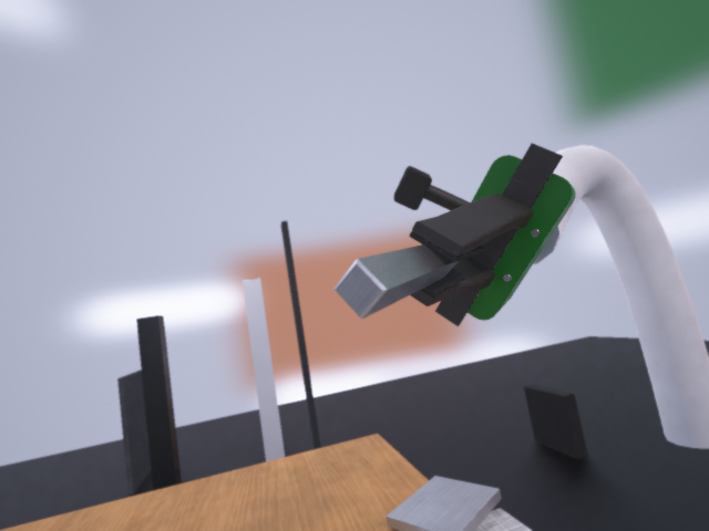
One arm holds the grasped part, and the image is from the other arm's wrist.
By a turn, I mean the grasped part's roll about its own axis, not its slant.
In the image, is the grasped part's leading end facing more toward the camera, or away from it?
toward
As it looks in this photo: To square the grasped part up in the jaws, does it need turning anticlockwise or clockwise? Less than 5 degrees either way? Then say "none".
anticlockwise
